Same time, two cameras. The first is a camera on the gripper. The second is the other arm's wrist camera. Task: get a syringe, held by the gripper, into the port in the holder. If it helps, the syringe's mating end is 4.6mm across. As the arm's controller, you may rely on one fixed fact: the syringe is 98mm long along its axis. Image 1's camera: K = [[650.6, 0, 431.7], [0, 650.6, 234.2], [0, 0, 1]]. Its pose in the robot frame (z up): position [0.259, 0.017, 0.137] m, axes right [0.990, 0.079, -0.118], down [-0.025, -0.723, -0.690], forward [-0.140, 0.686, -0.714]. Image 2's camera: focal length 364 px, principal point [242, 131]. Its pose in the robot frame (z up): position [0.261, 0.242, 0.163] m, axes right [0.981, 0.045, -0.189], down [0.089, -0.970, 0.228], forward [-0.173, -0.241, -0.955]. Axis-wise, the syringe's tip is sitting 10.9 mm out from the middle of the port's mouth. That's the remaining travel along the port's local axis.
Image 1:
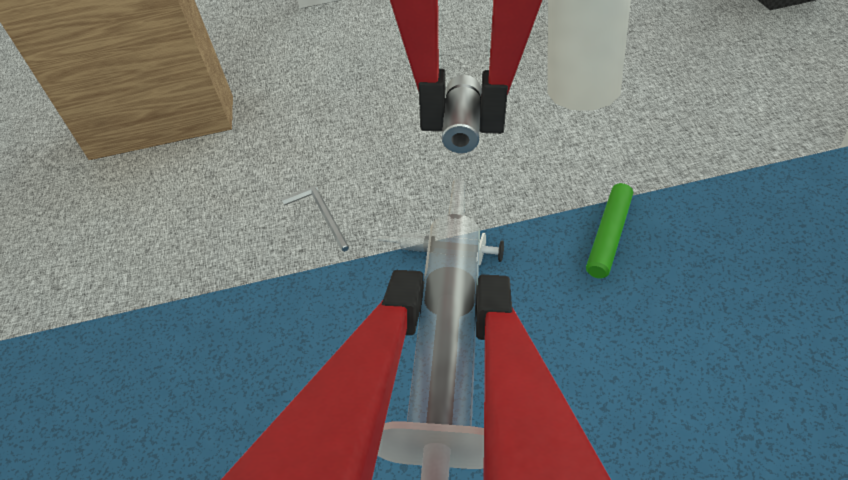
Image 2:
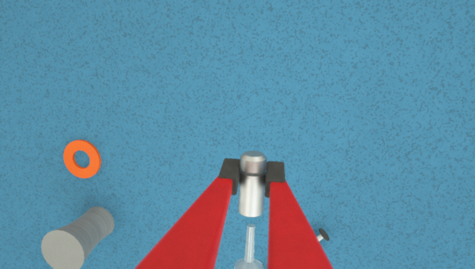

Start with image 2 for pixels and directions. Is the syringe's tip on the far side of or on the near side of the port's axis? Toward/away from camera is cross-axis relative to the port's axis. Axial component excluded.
Far side
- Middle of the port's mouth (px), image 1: [460, 139]
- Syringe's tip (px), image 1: [458, 183]
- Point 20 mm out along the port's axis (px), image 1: [456, 186]
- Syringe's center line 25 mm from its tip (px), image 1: [453, 243]
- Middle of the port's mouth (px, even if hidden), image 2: [250, 211]
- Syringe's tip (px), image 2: [251, 225]
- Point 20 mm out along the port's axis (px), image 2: [248, 251]
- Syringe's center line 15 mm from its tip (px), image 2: [249, 254]
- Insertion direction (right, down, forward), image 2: [0.04, -0.96, -0.27]
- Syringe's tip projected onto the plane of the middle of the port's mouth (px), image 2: [252, 204]
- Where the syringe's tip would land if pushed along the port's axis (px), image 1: [460, 158]
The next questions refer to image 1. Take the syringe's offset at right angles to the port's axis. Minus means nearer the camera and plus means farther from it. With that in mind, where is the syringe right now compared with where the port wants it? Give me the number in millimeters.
+7.2 mm
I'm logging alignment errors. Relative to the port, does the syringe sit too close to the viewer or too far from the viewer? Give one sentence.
It sits too far from the viewer.
